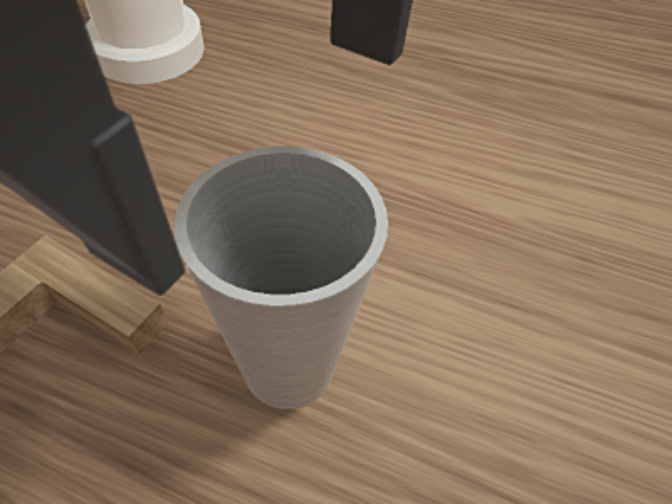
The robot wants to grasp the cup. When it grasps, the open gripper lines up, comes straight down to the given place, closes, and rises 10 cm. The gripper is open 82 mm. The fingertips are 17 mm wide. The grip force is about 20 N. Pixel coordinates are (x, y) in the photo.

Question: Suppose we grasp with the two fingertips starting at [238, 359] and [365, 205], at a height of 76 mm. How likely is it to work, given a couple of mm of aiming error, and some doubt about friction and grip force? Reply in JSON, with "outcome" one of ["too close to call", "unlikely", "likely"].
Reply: {"outcome": "likely"}
